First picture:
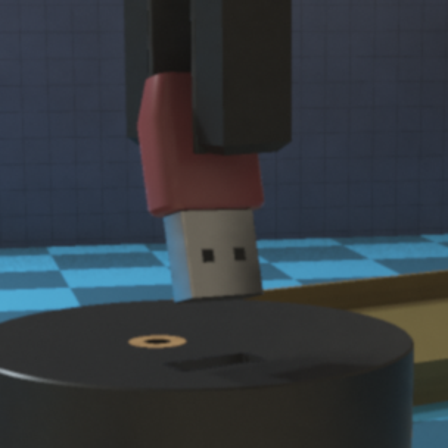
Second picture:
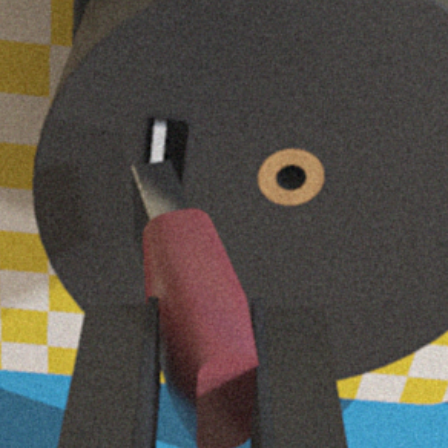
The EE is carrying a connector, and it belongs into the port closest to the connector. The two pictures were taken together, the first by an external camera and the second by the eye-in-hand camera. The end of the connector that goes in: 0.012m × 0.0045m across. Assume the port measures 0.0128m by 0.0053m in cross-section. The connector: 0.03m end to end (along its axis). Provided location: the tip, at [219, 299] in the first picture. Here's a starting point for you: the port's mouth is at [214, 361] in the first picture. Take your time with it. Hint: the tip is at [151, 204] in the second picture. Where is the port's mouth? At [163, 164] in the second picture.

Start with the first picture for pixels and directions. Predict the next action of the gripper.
Tilt the connector's tail end 7 deg right and 15 deg to the near side, pivoting on its tip. Twist it 6 deg clockwise, as seen from its tail end. Shift the connector 0.7 mm left and 0.6 mm to the far side. Then guide it straight in.
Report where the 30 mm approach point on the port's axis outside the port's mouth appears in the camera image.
[213, 140]
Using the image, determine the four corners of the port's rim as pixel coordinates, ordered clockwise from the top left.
[164, 363], [244, 353], [264, 359], [183, 371]
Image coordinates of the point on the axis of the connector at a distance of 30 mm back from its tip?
[190, 80]
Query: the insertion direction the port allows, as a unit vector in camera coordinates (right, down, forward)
[0.00, 0.98, 0.21]
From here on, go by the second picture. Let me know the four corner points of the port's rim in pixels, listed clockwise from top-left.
[146, 116], [189, 121], [179, 208], [138, 203]
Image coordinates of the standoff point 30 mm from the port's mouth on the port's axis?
[147, 327]
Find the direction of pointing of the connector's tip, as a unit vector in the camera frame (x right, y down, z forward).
[-0.28, -0.58, 0.77]
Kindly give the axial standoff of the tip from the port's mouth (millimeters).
8.8 mm
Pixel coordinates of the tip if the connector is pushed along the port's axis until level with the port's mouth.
[156, 165]
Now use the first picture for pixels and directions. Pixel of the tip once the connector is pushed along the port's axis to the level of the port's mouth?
[220, 362]
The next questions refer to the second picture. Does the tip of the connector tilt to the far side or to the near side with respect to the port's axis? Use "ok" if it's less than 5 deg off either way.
ok
